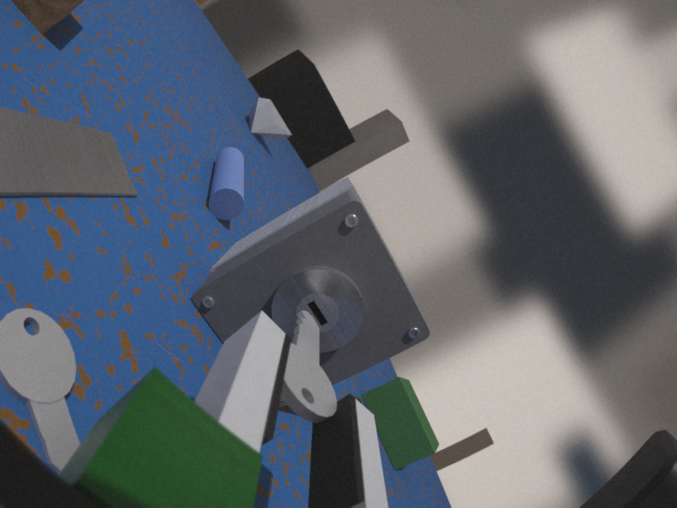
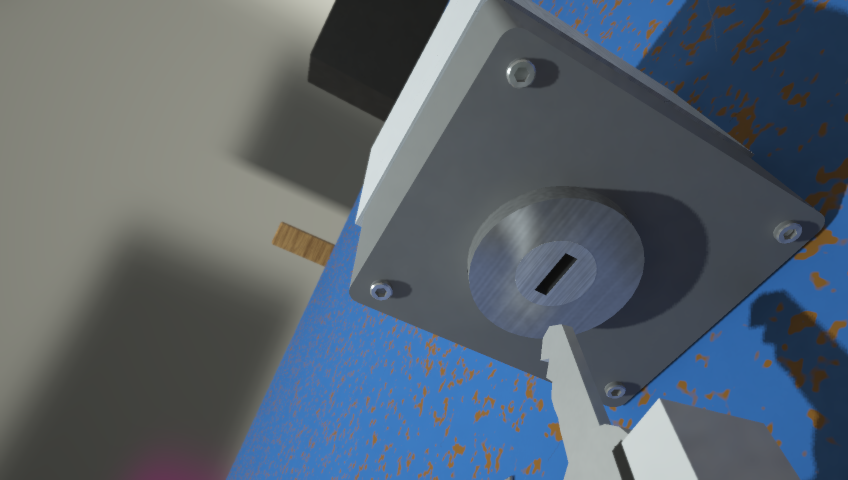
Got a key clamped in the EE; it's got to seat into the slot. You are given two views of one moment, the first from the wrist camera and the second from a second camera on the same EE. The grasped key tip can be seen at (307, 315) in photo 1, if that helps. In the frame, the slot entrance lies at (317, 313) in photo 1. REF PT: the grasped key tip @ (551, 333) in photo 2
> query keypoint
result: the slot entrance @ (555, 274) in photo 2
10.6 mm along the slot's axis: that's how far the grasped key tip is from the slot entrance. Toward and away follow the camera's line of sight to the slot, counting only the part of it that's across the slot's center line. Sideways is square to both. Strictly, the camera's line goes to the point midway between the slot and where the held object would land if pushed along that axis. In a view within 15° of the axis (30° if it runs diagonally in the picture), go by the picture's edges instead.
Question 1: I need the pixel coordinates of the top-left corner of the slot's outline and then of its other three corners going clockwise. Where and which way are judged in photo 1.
(306, 304), (313, 300), (328, 322), (321, 325)
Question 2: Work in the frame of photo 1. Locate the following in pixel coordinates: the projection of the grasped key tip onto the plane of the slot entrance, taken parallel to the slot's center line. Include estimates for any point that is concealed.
(309, 301)
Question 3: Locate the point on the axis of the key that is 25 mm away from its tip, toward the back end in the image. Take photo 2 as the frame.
(594, 461)
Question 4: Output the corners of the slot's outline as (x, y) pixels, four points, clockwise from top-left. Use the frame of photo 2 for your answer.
(565, 252), (577, 258), (546, 295), (534, 289)
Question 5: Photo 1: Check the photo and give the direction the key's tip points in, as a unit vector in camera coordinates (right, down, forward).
[-0.04, -0.31, 0.95]
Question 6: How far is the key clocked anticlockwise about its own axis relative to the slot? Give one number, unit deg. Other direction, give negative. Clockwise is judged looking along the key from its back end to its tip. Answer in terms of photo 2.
11
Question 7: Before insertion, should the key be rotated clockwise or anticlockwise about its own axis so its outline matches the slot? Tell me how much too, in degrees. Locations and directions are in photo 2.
Clockwise, 11°
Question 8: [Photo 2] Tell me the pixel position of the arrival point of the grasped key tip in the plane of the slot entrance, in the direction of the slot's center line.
(539, 294)
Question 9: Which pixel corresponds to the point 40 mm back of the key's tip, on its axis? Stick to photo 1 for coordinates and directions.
(302, 404)
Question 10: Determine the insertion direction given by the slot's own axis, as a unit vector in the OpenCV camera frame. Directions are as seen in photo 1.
[-0.02, -0.28, 0.96]
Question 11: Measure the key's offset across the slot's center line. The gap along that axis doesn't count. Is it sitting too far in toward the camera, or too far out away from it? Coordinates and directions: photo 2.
Too far out away from it
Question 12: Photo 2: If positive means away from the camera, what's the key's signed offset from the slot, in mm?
+3.4 mm
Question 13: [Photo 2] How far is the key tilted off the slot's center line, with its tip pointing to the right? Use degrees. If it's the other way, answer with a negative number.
-2
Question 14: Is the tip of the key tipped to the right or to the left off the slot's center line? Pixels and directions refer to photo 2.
Left
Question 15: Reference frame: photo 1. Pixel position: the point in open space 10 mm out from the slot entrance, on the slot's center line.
(316, 327)
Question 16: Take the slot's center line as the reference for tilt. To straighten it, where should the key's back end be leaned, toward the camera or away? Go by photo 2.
It should be leaned away from the camera.
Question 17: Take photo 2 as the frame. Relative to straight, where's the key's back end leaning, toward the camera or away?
It's leaning toward the camera.
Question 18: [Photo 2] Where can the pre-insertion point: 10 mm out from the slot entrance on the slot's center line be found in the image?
(568, 310)
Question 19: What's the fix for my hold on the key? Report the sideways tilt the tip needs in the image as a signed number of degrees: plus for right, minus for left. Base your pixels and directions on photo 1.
2°
